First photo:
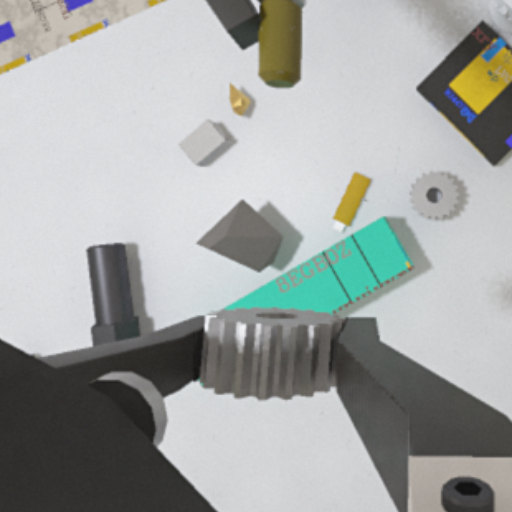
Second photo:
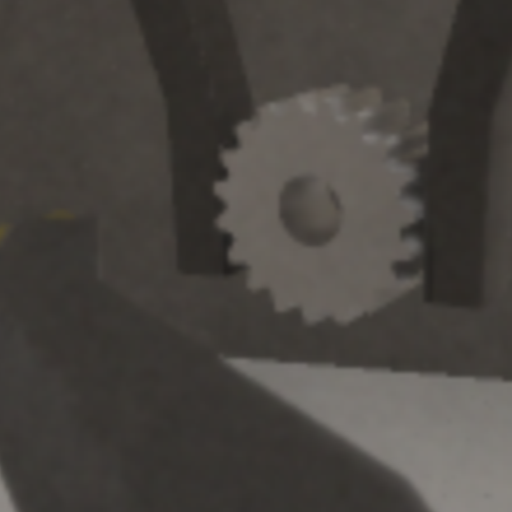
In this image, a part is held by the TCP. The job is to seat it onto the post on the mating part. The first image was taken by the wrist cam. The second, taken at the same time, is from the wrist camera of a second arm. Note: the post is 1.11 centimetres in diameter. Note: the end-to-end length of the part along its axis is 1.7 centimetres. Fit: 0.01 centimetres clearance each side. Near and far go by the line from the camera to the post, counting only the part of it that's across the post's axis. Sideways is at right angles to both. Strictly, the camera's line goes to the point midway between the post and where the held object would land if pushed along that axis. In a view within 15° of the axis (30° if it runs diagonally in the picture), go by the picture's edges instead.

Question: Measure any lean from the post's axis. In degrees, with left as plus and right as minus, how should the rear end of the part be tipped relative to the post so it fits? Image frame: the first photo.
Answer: -3.6°
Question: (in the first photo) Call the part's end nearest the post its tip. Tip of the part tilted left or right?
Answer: Right
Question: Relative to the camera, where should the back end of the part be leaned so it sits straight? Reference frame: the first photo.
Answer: Away from the camera
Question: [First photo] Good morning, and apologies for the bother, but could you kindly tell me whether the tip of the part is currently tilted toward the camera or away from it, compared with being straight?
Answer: Away
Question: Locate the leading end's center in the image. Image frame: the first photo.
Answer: (277, 315)
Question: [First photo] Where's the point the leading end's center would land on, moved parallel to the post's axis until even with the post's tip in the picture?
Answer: (281, 89)
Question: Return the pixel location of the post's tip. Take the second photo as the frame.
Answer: (73, 256)
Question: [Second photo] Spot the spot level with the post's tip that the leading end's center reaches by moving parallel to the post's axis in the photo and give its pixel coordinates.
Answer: (77, 296)
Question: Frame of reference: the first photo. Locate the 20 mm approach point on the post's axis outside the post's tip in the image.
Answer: (278, 160)
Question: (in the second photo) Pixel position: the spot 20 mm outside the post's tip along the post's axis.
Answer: (165, 227)
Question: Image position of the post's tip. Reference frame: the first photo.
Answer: (279, 84)
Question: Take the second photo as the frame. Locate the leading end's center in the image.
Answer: (309, 210)
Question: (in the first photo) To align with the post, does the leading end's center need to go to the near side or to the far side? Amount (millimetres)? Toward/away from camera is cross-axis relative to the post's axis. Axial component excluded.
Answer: Near side, 4.5 mm
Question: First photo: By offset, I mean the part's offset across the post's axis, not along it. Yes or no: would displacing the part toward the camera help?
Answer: Yes
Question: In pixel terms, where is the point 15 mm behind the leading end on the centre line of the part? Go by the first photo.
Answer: (272, 372)
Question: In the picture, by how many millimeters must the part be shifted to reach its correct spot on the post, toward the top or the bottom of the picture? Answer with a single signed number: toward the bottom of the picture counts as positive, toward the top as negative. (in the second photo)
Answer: -4.4 mm
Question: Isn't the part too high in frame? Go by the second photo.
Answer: No
